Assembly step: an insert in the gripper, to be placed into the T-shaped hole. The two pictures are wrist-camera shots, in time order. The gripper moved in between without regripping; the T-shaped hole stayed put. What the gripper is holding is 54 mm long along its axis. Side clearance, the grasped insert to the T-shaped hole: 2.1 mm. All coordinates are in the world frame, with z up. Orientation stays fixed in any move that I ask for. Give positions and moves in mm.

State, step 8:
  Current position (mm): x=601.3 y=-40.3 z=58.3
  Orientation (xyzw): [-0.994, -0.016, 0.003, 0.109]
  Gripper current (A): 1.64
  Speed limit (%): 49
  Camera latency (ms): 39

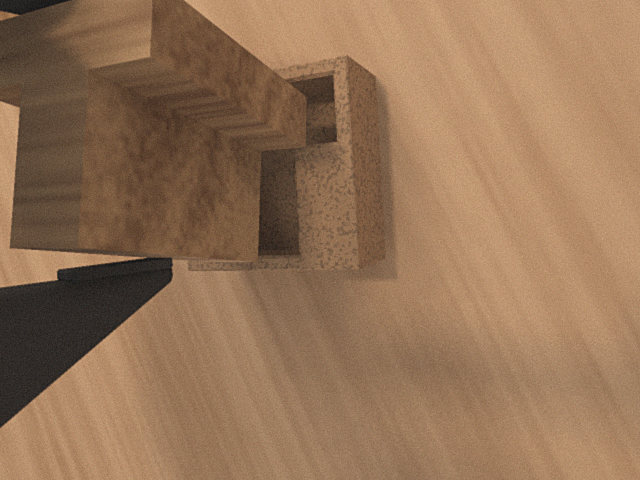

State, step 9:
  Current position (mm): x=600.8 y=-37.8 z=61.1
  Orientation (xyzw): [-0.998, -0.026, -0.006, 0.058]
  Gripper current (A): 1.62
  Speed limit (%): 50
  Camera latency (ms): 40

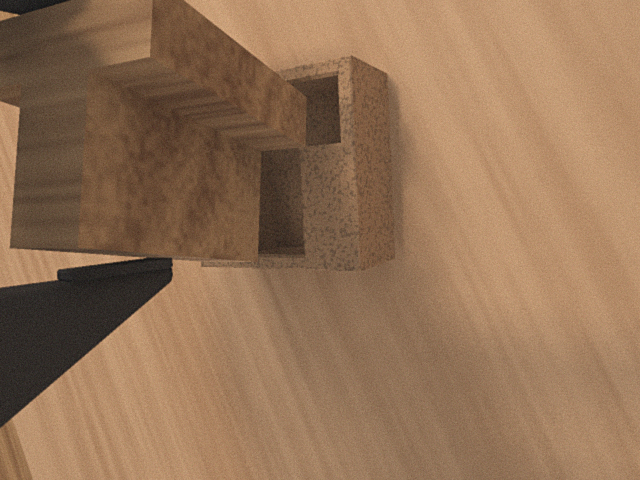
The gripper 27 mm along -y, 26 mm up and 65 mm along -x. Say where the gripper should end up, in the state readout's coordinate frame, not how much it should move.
x=535.8 y=-64.8 z=87.1
